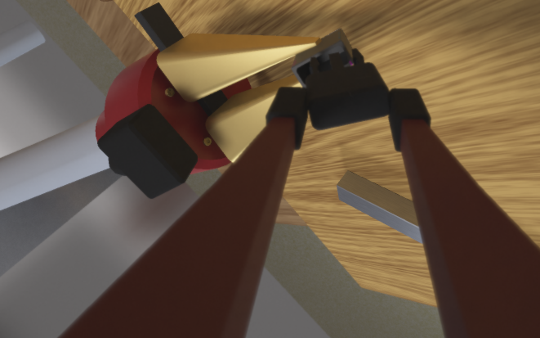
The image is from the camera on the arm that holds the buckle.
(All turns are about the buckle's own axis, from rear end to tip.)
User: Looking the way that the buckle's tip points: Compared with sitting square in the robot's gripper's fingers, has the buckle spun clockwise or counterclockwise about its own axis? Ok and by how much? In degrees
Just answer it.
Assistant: Counterclockwise, 11 deg

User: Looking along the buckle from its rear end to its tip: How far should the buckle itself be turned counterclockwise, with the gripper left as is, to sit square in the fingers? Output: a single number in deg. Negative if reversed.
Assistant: -11
